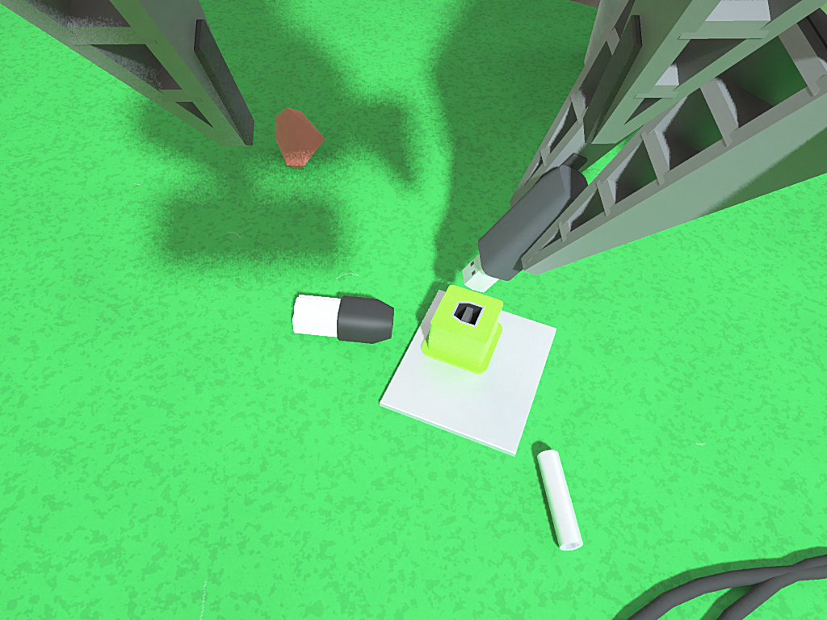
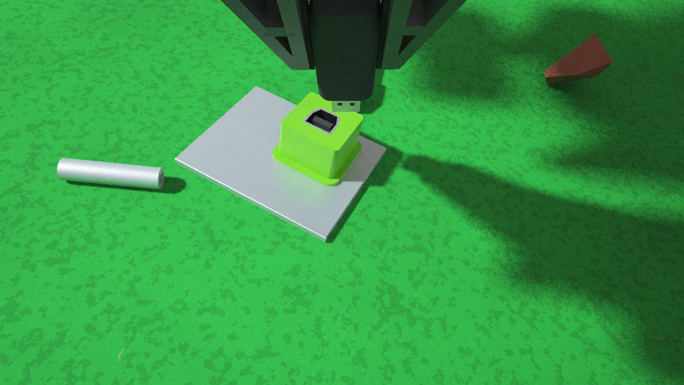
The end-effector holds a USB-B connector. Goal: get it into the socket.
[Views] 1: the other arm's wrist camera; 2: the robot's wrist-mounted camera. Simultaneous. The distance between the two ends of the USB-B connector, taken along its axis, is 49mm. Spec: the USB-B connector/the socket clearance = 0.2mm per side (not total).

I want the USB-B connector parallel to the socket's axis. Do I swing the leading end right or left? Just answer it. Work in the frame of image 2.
left

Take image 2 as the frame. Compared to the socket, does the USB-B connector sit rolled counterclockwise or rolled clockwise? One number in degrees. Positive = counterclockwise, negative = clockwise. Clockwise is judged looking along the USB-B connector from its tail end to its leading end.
29.2

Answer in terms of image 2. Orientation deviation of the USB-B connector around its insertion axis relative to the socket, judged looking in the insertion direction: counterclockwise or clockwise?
counterclockwise

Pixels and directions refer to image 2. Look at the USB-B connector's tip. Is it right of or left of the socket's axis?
right

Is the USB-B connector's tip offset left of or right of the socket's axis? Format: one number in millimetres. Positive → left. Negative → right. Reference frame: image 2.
-5.6

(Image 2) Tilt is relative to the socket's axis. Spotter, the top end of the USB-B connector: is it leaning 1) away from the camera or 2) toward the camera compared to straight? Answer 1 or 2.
2

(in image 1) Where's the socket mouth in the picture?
(467, 312)

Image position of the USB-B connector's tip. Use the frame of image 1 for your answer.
(472, 280)

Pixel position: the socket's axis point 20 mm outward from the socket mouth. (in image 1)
(475, 269)

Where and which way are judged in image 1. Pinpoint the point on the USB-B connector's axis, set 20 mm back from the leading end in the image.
(509, 246)

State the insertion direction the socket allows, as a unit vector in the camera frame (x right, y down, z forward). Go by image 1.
[-0.06, 0.66, 0.75]

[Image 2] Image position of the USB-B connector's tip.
(346, 100)

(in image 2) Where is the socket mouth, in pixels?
(323, 119)

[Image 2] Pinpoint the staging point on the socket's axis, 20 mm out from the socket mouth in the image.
(332, 66)

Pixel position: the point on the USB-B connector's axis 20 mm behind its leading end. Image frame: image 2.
(345, 67)

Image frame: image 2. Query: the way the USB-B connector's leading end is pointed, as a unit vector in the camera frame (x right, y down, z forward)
[0.01, 0.23, 0.97]

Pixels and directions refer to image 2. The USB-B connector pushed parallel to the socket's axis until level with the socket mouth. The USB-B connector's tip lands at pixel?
(340, 124)

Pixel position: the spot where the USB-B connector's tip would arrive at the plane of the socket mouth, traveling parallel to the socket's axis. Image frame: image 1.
(468, 300)

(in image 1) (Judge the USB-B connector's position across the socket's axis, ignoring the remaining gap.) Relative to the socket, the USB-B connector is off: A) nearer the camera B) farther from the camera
B
